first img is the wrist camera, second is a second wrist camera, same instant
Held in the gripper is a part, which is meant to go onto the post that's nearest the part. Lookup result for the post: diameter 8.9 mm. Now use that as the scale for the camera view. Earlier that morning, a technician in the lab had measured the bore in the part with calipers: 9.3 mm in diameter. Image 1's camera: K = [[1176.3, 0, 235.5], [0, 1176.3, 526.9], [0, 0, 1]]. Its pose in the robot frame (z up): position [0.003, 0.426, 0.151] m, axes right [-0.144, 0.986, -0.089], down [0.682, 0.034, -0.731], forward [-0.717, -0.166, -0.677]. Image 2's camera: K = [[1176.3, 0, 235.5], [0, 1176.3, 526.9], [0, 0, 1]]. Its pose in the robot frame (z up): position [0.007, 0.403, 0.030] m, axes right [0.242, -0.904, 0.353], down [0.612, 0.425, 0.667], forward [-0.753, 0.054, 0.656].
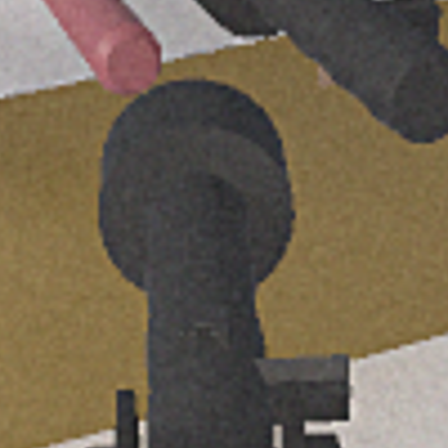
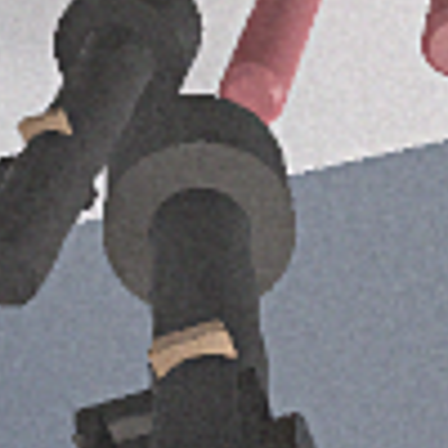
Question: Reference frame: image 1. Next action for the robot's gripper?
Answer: Swing the part's rear end 16° right, pivoting on its leading end. Shift the part 3.5 mm up in the image. Then guide it straight on.
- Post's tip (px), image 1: (131, 63)
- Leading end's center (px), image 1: (193, 168)
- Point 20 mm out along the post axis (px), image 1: (178, 123)
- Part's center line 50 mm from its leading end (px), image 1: (211, 446)
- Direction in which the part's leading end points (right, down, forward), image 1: [-0.06, -0.68, 0.73]
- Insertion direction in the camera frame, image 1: [-0.33, -0.62, 0.71]
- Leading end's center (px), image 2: (196, 181)
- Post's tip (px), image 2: (249, 100)
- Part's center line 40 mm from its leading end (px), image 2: (210, 390)
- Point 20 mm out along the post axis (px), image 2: (216, 186)
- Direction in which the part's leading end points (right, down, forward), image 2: [-0.06, -0.68, 0.73]
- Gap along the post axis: 24.5 mm
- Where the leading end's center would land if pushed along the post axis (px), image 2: (240, 75)
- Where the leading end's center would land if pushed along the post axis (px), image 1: (135, 91)

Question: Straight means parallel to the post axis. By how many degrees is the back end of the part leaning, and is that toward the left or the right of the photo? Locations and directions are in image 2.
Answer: 12°, toward the right.

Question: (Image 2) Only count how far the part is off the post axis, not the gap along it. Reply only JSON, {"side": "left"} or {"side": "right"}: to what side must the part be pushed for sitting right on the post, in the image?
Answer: {"side": "right"}

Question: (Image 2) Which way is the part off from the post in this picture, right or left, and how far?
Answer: Left, 2.3 mm
